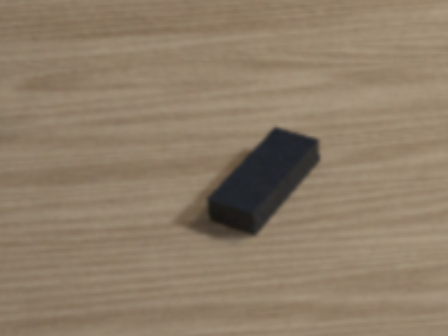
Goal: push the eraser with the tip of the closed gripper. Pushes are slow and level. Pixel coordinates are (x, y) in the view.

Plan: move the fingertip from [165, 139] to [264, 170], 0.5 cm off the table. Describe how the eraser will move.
It slides, and turns clockwise by about 30° (seen from above).
